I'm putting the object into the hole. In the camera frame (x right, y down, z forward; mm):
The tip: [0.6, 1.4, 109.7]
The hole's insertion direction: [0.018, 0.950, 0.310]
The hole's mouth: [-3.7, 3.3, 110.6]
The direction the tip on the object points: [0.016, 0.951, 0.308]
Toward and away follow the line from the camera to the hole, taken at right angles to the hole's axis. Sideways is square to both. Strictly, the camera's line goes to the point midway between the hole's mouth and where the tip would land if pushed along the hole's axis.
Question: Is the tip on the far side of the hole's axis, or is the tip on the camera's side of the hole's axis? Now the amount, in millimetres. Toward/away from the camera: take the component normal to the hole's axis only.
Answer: camera's side, 0.3 mm
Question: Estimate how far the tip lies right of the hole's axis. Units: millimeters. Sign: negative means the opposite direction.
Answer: 4.3
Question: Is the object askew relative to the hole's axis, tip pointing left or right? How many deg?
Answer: 0 degrees
